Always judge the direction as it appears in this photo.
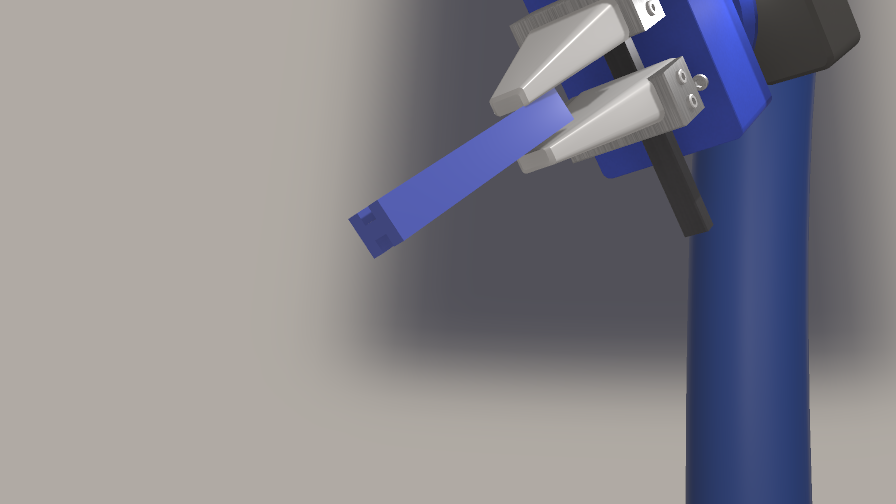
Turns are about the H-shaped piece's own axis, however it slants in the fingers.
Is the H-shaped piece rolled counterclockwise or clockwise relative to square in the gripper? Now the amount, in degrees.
Counterclockwise, 10°
